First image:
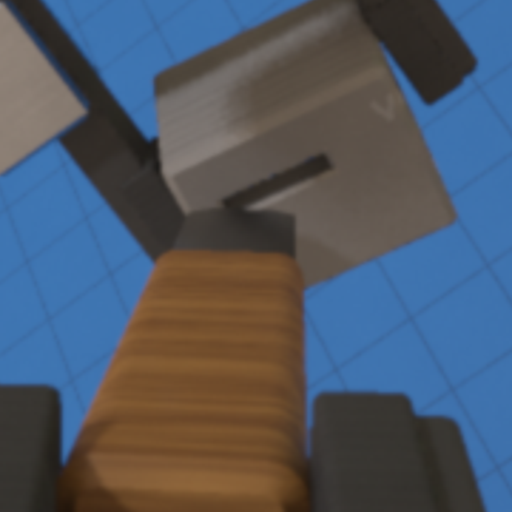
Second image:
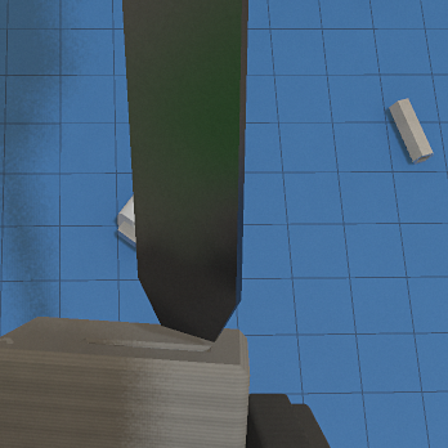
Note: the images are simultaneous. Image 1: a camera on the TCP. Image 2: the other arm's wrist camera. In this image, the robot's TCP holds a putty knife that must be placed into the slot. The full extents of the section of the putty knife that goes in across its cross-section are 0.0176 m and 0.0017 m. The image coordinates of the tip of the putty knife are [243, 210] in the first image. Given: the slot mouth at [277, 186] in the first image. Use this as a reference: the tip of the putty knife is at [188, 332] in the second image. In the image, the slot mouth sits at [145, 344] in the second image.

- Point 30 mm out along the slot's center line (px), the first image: [300, 281]
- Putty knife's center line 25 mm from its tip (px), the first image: [238, 236]
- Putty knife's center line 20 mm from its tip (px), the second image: [186, 215]
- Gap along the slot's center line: 2.3 mm
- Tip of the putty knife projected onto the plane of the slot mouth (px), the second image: [187, 347]
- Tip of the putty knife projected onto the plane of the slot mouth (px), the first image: [242, 204]

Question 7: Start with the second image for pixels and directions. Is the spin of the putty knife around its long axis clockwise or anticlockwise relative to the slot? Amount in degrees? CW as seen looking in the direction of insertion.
28 degrees clockwise

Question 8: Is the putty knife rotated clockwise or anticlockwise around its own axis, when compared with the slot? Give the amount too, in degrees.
28 degrees clockwise

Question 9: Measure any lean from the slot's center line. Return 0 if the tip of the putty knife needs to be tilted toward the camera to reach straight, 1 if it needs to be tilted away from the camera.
0

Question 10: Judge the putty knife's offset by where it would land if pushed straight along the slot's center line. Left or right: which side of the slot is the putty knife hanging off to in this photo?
right

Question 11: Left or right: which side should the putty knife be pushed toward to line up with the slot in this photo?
left

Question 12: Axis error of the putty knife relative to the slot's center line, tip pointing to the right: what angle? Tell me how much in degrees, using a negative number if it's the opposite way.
+4

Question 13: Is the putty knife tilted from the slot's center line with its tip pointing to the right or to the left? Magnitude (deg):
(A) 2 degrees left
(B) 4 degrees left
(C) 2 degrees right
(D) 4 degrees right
D
